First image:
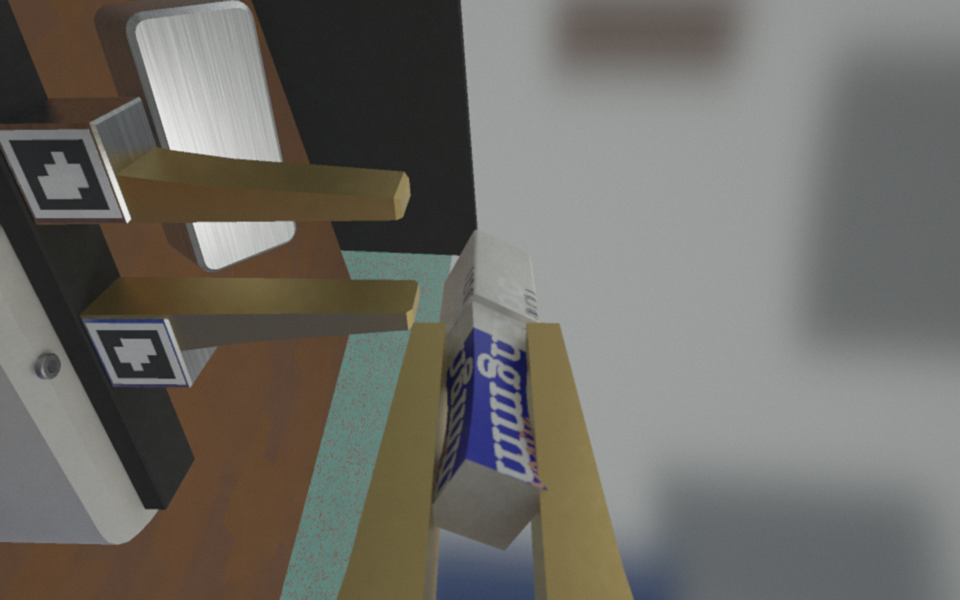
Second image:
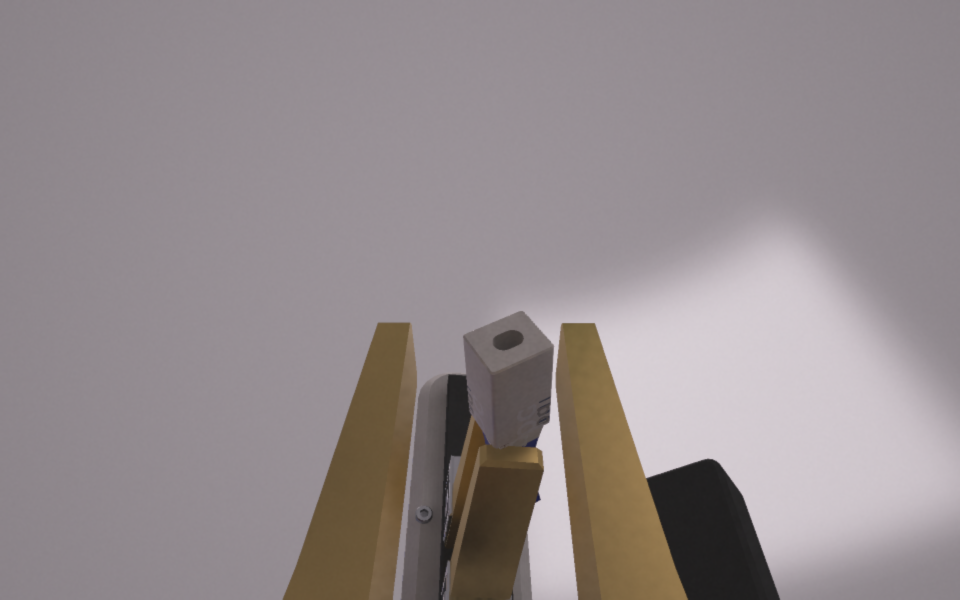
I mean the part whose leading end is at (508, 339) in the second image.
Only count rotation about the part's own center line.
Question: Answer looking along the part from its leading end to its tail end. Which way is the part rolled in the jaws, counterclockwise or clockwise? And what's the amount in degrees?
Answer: 28 degrees counterclockwise
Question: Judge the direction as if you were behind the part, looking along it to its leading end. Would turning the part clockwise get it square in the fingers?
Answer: no
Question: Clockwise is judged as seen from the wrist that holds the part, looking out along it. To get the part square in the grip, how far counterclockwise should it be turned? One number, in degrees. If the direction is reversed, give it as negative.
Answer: 28
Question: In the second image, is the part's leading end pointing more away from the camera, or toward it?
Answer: toward
